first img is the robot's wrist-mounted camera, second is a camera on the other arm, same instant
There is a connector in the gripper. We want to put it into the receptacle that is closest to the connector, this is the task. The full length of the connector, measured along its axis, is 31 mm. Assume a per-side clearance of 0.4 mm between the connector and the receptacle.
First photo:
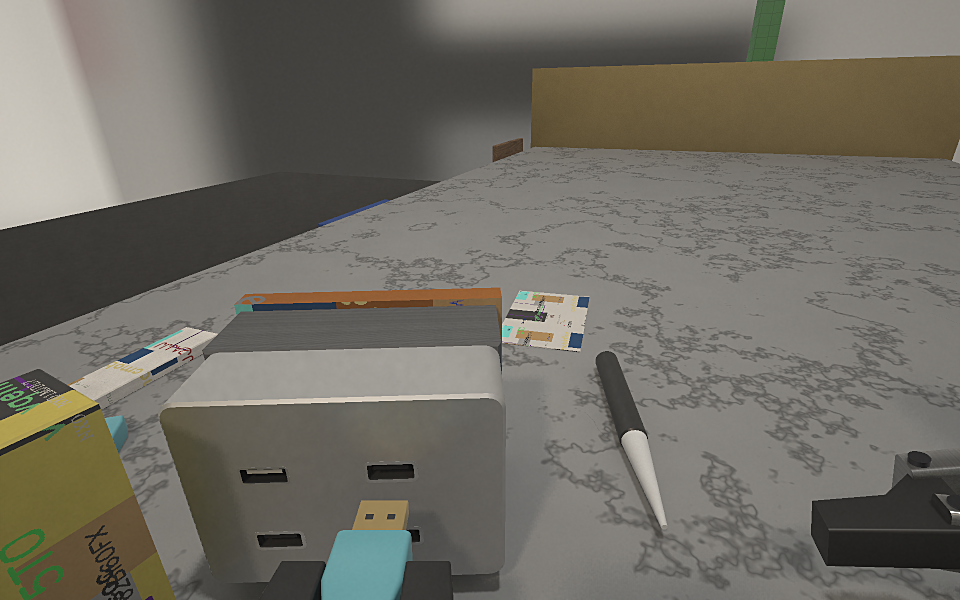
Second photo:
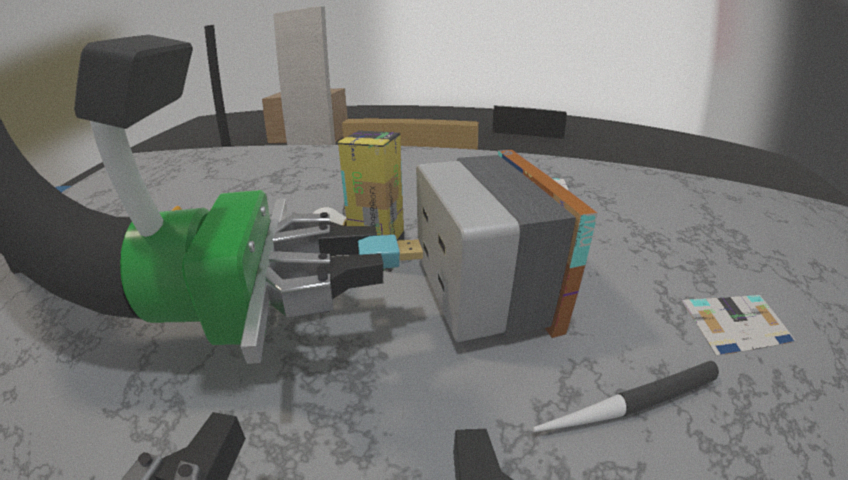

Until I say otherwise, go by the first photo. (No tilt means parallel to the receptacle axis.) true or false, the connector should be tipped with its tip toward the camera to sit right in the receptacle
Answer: true
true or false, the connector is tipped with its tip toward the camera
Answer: false
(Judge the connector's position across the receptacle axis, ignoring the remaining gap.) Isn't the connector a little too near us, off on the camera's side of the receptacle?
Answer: No
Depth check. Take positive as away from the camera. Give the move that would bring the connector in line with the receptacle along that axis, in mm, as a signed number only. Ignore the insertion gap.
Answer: -1
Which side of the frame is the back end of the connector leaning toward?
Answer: Left
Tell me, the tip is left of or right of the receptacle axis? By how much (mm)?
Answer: 0 mm
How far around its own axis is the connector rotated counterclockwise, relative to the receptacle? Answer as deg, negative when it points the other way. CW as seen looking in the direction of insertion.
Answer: -1
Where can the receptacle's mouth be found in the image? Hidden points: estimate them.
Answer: (390, 471)
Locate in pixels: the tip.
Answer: (385, 506)
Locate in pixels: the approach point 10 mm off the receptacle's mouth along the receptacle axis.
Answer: (385, 500)
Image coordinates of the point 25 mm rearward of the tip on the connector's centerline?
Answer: (363, 595)
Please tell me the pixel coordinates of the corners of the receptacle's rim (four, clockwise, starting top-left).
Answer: (366, 465), (413, 463), (414, 478), (368, 480)
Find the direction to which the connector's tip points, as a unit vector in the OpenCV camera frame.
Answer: [0.00, -0.34, 0.94]
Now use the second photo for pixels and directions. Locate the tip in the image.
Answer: (420, 249)
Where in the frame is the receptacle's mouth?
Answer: (441, 244)
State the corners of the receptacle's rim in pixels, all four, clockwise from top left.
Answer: (438, 233), (445, 246), (445, 255), (438, 242)
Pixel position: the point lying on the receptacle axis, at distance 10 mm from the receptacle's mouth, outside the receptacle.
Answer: (422, 246)
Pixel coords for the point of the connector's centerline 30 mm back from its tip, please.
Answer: (361, 253)
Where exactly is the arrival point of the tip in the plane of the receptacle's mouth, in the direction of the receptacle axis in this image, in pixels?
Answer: (441, 246)
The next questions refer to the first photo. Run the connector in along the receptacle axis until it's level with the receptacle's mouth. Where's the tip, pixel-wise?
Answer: (391, 474)
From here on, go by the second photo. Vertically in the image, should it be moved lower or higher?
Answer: Higher
